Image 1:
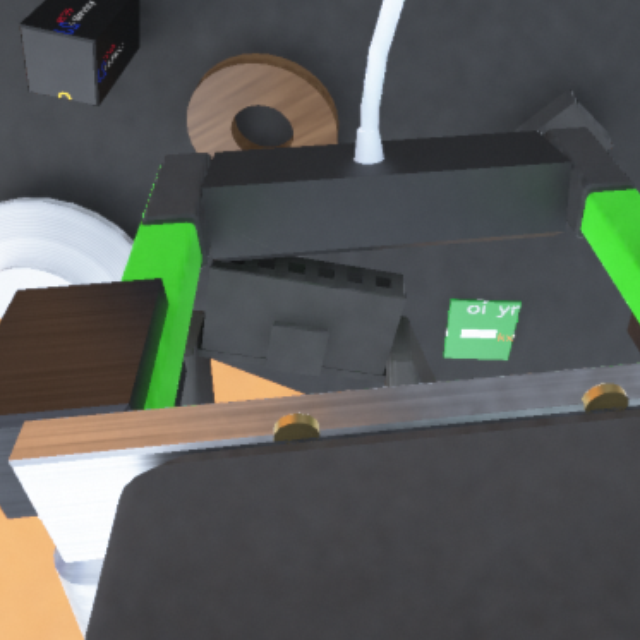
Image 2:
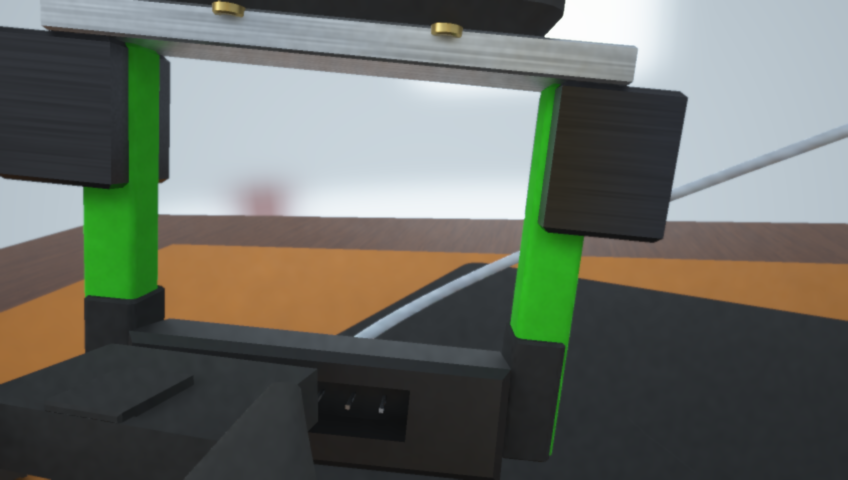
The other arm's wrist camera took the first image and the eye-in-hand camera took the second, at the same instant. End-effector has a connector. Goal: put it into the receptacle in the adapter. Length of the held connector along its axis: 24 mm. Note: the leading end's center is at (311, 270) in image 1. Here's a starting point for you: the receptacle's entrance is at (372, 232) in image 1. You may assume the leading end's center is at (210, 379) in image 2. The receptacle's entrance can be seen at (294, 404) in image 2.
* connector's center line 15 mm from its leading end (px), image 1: (300, 326)
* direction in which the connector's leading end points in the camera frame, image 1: [0.22, -0.83, -0.52]
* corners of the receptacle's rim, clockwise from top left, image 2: (185, 367), (410, 390), (405, 442), (180, 419)
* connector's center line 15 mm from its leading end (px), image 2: (138, 420)
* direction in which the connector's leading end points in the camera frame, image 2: [0.26, -0.12, 0.96]
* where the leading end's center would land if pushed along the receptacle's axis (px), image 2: (223, 371)
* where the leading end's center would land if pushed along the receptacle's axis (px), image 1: (309, 247)

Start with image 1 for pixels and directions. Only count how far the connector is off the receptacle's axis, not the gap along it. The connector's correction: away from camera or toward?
Away from the camera.

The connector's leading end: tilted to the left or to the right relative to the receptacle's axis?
right

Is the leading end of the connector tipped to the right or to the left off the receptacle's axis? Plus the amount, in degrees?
14° right

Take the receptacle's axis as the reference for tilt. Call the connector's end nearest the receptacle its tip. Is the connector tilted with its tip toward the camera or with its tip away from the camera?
It's tilted 8° with its tip toward the camera.

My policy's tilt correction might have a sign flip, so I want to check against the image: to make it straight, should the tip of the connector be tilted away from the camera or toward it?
The tip should be tilted away from the camera.

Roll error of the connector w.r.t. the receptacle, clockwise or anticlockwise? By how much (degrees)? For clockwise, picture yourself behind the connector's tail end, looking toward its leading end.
4° anticlockwise

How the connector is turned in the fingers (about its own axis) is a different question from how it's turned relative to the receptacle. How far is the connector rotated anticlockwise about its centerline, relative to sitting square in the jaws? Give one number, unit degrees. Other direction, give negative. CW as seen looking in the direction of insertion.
0

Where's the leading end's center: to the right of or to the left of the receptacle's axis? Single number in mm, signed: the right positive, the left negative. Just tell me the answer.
-12.9

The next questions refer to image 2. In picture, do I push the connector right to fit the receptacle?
Yes

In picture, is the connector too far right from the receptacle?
No

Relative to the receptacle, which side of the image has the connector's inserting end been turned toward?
Right
